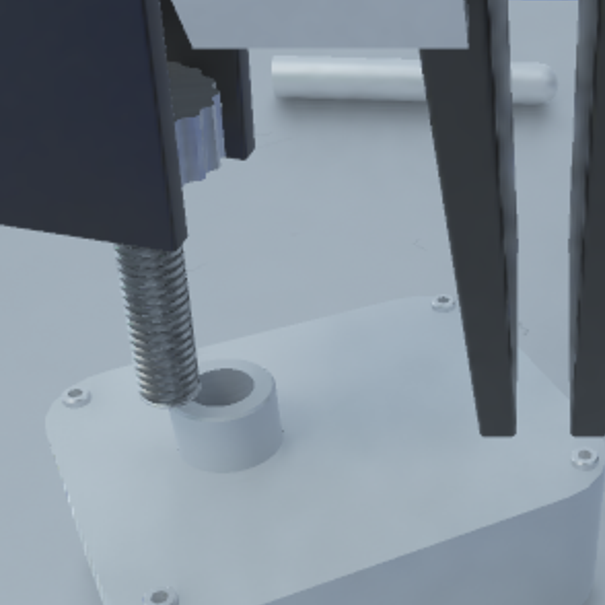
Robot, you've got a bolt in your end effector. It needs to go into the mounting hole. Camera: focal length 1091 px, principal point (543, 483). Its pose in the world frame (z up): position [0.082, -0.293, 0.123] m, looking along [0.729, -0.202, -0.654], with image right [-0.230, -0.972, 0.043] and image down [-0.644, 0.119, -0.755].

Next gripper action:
Swing the bolt's rear end 3 deg left, pivoting on its leading end. Shift the bolt 6.5 mm right and 3.6 mm to the far side. Then push it straight in.
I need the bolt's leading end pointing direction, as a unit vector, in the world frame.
[0.03, 0.06, -1.00]
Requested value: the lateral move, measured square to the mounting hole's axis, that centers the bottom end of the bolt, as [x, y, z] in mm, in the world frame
[4.3, -6.0, 0.0]
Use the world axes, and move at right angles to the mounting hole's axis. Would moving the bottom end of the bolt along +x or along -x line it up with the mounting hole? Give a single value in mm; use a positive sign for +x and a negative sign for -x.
+4.3
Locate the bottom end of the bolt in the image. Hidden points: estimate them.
(170, 391)
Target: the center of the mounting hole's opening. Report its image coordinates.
(220, 387)
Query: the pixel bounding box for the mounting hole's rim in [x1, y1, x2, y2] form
[187, 368, 254, 406]
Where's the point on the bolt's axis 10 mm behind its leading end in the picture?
(160, 327)
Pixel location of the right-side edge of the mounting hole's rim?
(253, 381)
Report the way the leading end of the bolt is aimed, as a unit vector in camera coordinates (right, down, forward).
[-0.11, 0.74, 0.66]
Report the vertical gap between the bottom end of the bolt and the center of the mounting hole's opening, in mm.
3.1
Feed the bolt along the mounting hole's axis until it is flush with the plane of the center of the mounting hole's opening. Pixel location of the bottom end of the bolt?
(174, 410)
